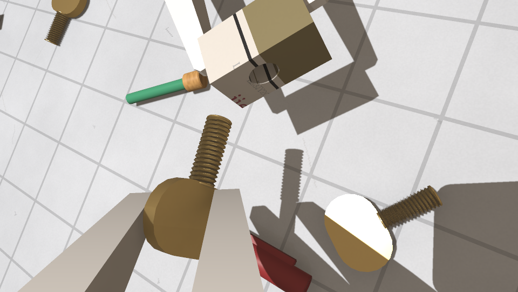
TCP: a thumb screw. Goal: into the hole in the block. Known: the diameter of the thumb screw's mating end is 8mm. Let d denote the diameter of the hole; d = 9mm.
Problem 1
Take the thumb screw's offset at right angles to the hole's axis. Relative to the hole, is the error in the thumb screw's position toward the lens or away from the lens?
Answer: Away from the lens

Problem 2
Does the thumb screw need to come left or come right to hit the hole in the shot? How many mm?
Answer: Right, 16.4 mm

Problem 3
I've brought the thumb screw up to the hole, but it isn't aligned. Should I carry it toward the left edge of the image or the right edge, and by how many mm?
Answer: The right edge, 16.4 mm

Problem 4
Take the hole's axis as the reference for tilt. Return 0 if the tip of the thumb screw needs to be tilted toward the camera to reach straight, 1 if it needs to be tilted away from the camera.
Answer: 1

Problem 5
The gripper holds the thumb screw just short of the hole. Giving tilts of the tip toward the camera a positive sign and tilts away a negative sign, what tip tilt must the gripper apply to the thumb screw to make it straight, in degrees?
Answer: -4°

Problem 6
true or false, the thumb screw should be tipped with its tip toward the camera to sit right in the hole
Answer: false

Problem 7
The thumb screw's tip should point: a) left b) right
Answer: a
